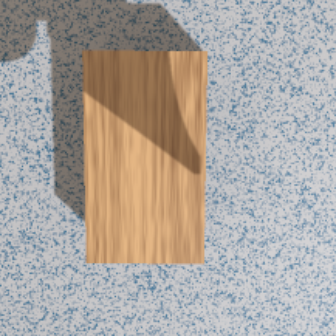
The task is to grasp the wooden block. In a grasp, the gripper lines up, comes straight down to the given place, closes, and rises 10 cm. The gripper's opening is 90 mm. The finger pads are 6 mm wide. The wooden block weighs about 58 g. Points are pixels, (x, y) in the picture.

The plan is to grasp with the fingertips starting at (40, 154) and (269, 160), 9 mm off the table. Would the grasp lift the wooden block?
Yes
